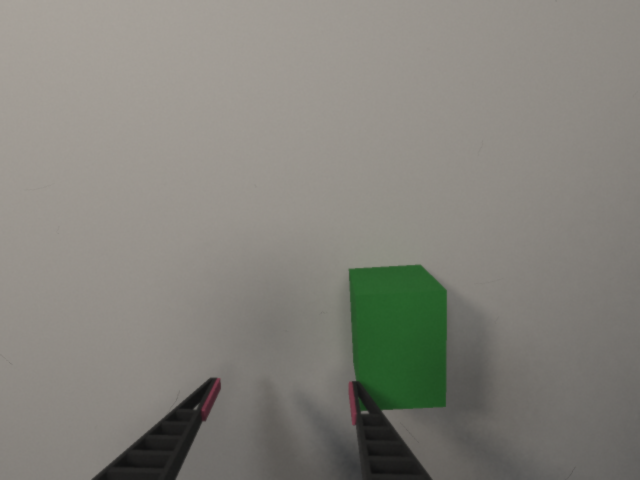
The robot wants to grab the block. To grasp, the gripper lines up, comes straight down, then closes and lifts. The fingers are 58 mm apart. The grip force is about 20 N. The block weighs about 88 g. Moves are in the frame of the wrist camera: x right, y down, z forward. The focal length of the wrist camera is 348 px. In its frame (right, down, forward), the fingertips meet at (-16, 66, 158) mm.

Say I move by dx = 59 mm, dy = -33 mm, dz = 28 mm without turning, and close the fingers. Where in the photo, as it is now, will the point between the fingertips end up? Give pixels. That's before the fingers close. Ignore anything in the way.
(399, 301)

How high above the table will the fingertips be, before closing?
11 mm

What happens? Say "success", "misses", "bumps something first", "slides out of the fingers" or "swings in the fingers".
success
